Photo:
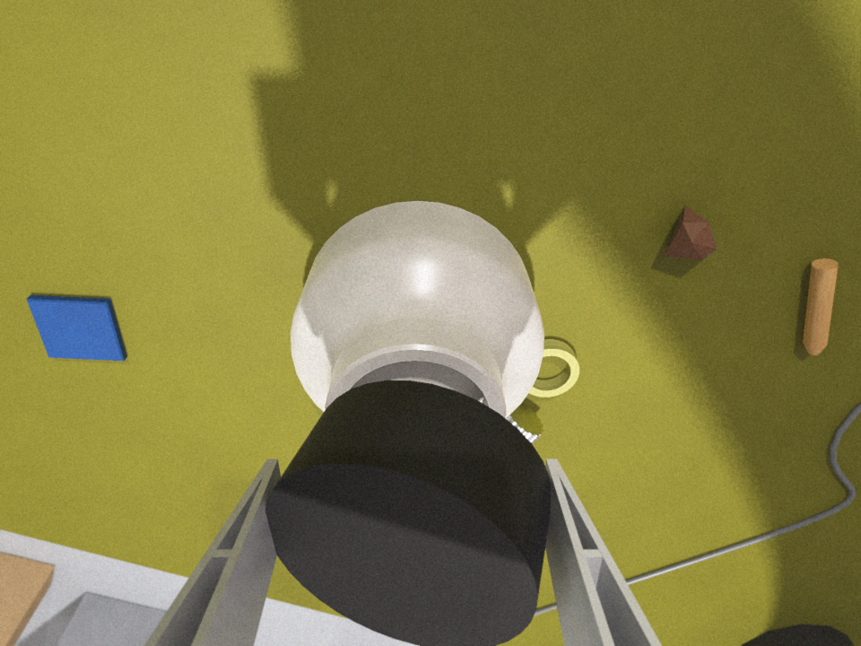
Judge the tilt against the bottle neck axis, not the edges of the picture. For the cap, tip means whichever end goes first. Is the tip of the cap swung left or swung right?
It's swung right.
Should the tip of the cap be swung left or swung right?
It should be swung left.
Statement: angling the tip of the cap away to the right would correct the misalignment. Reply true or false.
false
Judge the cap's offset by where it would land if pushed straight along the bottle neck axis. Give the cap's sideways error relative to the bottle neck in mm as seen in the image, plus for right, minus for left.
+3.5 mm
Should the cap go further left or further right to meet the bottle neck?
left
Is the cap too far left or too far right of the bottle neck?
right
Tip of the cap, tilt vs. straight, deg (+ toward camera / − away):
2°
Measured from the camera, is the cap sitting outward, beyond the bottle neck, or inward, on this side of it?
Inward
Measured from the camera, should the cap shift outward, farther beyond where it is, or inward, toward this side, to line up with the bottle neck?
Outward
